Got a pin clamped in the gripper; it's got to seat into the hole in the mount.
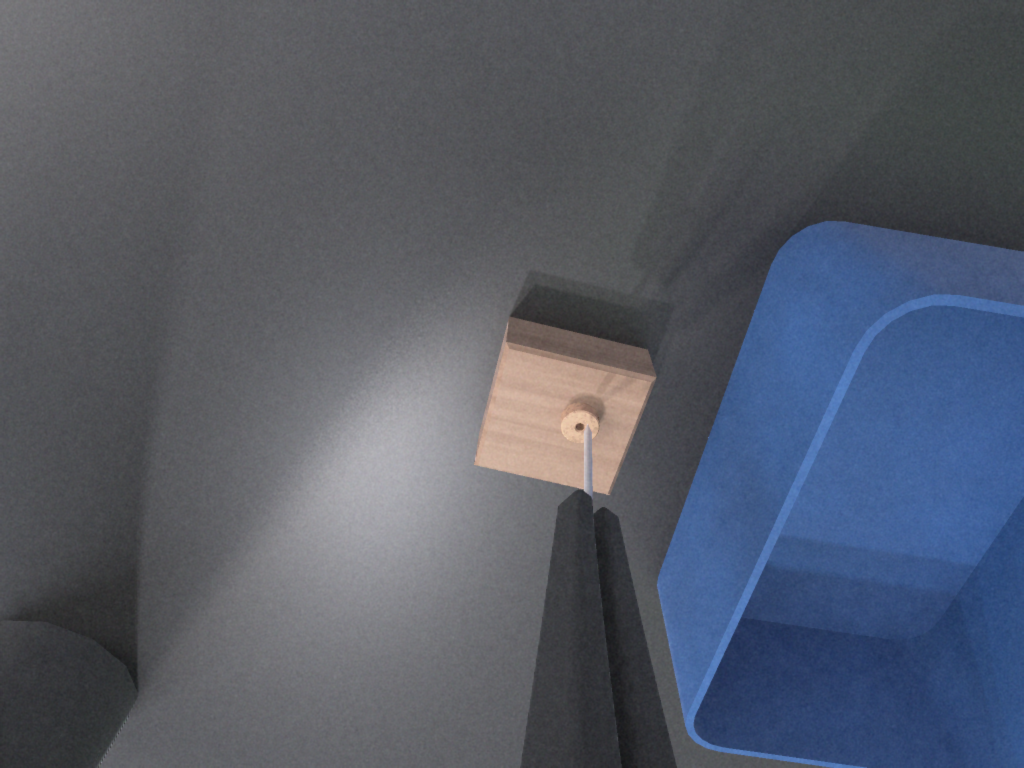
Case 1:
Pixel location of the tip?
[587, 424]
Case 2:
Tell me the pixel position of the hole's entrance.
[580, 427]
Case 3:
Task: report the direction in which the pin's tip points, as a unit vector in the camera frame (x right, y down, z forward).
[0.09, -0.63, 0.78]
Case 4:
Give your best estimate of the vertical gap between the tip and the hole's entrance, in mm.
2 mm
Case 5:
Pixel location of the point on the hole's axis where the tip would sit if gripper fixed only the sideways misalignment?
[580, 430]
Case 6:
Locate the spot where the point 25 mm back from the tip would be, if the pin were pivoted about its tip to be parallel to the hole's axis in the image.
[593, 474]
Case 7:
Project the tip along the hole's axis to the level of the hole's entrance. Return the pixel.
[587, 421]
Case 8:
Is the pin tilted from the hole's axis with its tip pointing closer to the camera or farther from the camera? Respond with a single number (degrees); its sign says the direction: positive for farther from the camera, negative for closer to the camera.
-10
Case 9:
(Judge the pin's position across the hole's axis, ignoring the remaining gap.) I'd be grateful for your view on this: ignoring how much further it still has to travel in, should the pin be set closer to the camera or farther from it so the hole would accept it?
farther
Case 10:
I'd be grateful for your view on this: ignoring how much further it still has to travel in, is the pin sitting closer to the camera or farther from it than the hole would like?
closer
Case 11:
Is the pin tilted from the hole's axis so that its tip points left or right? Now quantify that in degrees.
right, 4 degrees
